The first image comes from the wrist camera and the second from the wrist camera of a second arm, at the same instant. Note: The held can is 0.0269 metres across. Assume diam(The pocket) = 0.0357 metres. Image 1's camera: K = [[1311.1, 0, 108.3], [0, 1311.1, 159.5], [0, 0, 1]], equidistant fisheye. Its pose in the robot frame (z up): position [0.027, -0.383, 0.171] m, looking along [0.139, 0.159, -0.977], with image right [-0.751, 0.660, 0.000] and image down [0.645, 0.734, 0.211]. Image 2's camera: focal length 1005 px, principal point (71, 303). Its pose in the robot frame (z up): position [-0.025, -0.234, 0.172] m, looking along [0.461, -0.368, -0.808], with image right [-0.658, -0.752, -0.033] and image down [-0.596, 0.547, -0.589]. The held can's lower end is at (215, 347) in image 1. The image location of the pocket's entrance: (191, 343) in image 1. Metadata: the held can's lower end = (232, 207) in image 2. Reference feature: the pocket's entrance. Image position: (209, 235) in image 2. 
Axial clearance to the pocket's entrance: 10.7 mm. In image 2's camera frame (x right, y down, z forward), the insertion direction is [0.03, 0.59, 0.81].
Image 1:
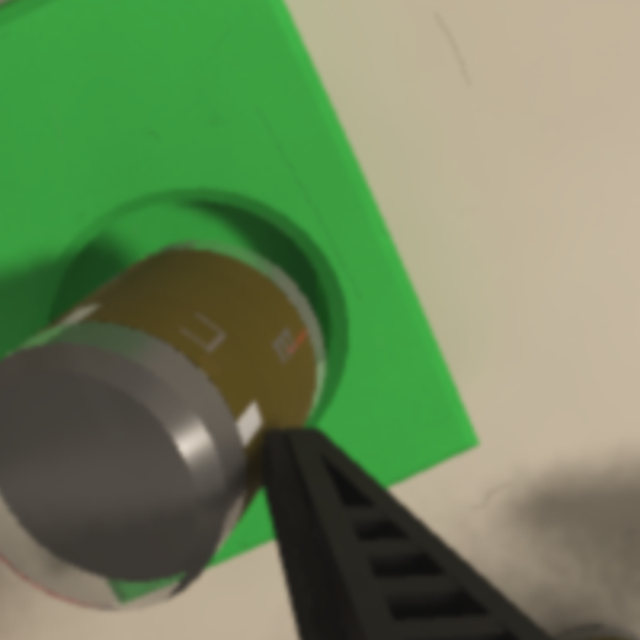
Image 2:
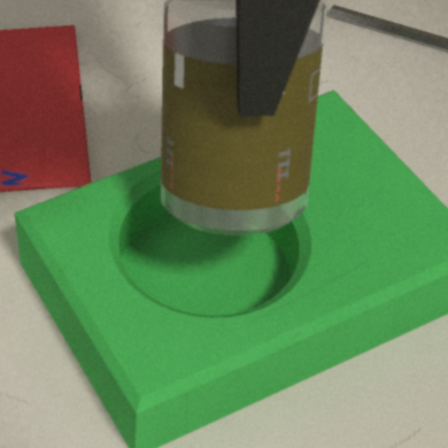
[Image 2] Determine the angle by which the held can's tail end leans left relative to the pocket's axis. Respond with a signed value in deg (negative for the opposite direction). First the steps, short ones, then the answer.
Leading end at (232, 207)
10 mm back along its center line: (235, 157)
If it were straight, that would be at (238, 170)
The difference has a component of 4.2 px left
At about 5.61 px/mm, that's 4.2 / 5.61 = 0.7 mm
Its tail end leans asin(0.7 / 10) = 4° that way, so its leading end points right
=> 4
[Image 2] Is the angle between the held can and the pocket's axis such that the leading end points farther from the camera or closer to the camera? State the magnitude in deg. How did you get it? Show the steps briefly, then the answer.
Leading end at (232, 207)
10 mm back along its center line: (235, 157)
If it were straight, that would be at (238, 170)
The difference has a component of 15.2 px farther from the camera
At about 4.01 px/mm, that's 15.2 / 4.01 = 3.8 mm
Its tail end leans asin(3.8 / 10) = 22° that way, so its leading end points closer to the camera
=> 22 degrees closer
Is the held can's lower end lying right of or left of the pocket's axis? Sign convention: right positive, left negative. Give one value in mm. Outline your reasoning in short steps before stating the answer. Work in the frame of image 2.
Leading end at (232, 207), pocket at (209, 235)
Gap along the axis ≈ 10.7 mm
Pushed straight in, it lands at (227, 243)
Its miss has a component of 19.1 px right
Scale that way ≈ 5.15 px/mm
Offset = 19.1 / 5.15 = 3.7 mm
=> 3.7
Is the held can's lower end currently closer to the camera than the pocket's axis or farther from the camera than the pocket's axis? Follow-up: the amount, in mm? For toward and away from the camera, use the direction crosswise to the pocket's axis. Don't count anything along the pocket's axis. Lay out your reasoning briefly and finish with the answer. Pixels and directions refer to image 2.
Image 2: leading end at (232, 207), pocket at (209, 235)
Image 1: leading end at (215, 347), pocket at (191, 343)
Let g be the gap along the axis, d the offset away from image 2's camera, and s the offset to the right in image 2
s ≈ 3.7 mm
In image 2 it looks 5.7 mm out along the axis: 0.65 g + 0.76 d - 0.01 s = 5.7
In image 1 it looks 2.7 mm across the axis (right is positive): -0.93 d + 0.36 s = 2.7
Solving: g = 10.5 mm, d = -1.5 mm
=> 1.5 mm closer
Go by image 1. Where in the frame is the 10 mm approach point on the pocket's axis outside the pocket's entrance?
(196, 372)
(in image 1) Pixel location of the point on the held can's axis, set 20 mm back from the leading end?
(154, 411)
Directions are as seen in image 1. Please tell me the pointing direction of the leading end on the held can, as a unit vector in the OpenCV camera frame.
[0.39, -0.20, 0.90]
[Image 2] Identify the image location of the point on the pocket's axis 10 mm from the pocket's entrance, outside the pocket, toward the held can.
(213, 201)
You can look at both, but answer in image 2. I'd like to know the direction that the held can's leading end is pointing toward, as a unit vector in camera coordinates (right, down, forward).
[0.03, 0.86, 0.52]
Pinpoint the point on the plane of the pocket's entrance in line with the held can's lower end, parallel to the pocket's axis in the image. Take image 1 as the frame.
(209, 317)
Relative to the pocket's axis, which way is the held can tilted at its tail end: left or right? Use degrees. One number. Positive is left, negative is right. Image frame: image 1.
22
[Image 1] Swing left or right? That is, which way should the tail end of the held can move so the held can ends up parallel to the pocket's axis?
right
